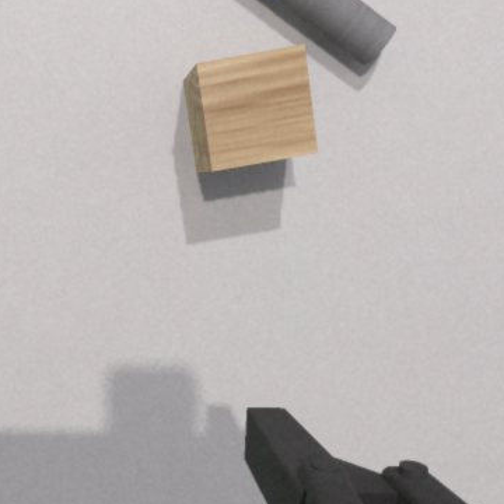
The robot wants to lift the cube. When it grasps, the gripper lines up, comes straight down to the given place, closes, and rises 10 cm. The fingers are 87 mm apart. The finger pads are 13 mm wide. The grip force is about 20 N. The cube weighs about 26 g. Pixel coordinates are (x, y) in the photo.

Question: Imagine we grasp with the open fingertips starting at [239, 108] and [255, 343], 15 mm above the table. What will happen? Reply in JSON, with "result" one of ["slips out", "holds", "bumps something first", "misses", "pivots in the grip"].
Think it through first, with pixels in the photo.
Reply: Way in: a finger hits the cube at [269, 71].
Answer: {"result": "bumps something first"}
